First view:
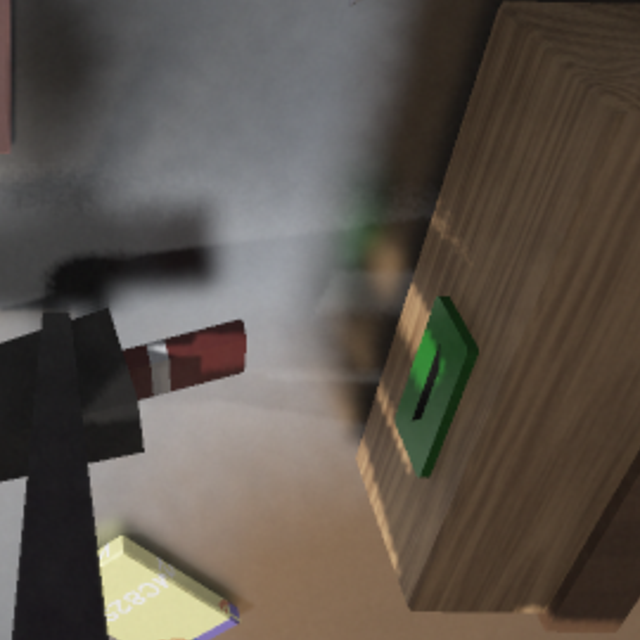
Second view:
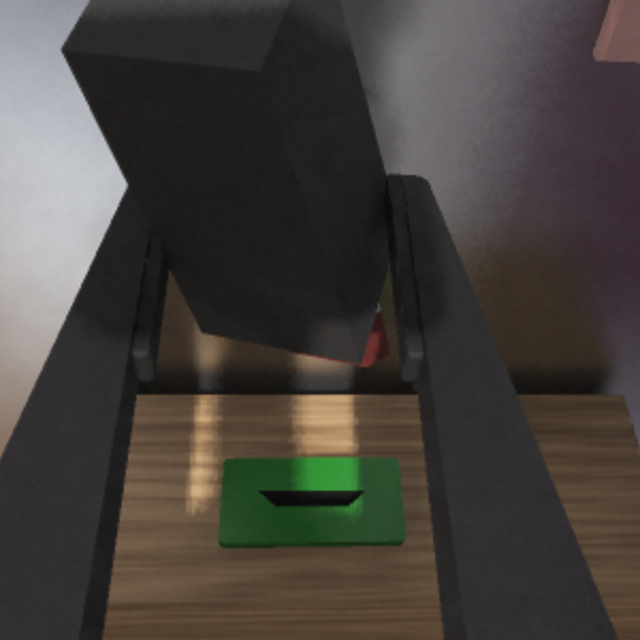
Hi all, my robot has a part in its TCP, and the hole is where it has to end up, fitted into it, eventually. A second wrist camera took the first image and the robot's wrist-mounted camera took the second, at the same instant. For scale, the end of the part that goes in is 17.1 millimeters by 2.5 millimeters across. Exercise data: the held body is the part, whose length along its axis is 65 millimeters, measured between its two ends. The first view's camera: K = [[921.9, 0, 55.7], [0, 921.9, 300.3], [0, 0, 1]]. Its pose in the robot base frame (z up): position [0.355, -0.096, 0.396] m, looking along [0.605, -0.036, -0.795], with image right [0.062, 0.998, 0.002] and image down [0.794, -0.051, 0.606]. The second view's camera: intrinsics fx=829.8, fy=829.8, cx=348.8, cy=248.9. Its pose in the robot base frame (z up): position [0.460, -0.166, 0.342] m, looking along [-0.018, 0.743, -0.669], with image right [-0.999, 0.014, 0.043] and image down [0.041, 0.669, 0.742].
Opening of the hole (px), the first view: (427, 388)
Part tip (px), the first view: (243, 350)
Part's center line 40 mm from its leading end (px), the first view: (21, 409)
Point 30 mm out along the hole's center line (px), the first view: (250, 386)
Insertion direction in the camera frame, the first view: [1.00, 0.02, 0.02]
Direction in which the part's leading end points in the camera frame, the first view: [0.97, -0.26, 0.02]
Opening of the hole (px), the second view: (312, 498)
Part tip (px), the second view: (330, 352)
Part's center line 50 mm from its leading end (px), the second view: (244, 121)
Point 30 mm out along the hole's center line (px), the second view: (320, 399)
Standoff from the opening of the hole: 30.2 mm
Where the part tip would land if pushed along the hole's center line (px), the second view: (320, 455)
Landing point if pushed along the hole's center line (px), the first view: (415, 352)
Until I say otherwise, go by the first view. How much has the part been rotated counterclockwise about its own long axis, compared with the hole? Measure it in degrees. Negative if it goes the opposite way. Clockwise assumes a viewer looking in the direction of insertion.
-18
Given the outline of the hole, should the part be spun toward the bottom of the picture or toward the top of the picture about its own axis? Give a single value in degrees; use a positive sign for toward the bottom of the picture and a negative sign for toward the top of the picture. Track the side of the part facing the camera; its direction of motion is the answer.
-18
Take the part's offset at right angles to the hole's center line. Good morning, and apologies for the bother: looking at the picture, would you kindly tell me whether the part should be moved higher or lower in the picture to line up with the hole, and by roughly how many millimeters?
Lower, by 6.1 mm
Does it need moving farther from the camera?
No.
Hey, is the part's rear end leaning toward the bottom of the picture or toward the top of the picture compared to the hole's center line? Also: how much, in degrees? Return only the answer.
Down, 16 degrees
